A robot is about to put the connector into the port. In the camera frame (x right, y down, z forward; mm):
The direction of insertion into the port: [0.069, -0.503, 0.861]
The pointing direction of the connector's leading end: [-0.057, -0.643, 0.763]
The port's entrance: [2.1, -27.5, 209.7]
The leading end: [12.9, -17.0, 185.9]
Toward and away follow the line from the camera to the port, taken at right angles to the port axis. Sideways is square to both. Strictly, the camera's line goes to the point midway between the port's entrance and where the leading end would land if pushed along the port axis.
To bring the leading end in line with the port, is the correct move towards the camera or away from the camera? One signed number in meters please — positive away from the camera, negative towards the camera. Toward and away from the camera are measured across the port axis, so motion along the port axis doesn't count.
0.0037

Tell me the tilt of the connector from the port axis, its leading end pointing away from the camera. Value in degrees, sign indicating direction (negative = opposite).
-9

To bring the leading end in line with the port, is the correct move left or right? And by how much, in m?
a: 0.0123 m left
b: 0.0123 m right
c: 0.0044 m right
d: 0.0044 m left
a

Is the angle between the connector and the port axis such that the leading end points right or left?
Left
